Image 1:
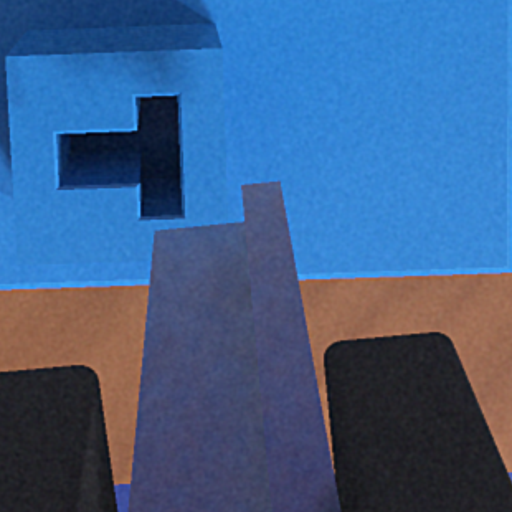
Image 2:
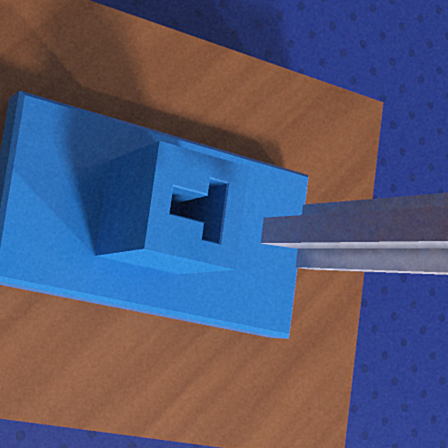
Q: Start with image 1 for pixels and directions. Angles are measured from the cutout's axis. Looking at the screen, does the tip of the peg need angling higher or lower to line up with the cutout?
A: Lower
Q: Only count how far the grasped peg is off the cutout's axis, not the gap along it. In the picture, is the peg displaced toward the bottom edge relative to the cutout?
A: Yes
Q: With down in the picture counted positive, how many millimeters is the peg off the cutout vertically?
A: 4.3 mm
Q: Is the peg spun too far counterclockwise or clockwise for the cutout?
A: Counterclockwise
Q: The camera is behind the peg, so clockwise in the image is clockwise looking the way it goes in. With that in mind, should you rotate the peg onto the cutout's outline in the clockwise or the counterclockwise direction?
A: Rotate it in the clockwise direction.
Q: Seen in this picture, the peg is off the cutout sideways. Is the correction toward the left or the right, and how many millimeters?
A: Toward the left, 8.9 mm
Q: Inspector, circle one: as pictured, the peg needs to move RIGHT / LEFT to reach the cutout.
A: Left
